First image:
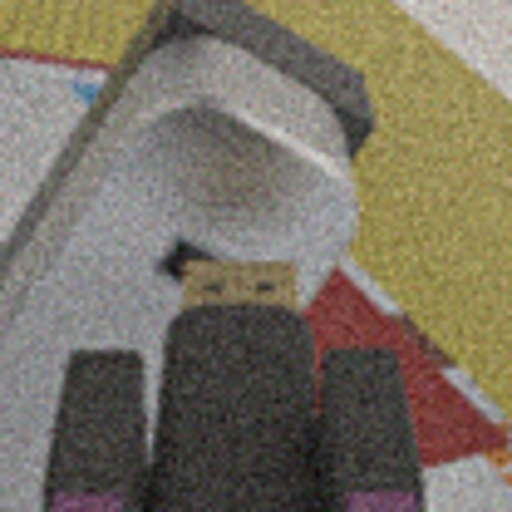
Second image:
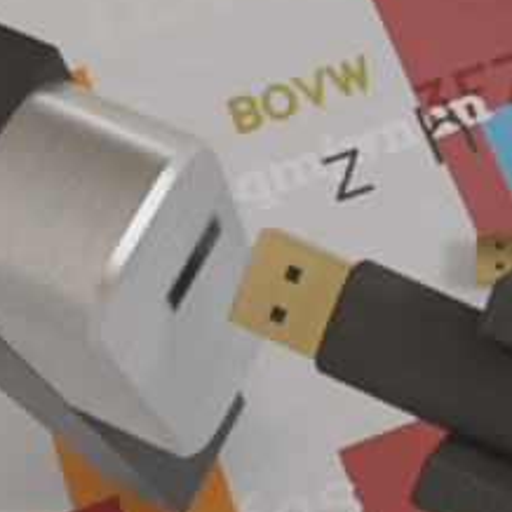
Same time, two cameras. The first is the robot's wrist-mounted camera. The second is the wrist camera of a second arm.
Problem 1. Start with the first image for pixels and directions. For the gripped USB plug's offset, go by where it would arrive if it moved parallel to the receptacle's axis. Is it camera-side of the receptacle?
Yes.
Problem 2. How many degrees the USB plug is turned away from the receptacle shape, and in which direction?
32.6° counterclockwise
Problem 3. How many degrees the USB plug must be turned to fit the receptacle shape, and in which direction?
32.6° clockwise
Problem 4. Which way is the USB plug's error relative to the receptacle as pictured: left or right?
Right
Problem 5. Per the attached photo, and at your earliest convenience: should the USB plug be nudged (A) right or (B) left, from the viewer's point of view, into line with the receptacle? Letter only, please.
B
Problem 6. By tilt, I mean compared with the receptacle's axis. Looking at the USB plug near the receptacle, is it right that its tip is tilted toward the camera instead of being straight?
Yes
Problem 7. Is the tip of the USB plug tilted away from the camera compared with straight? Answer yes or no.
no
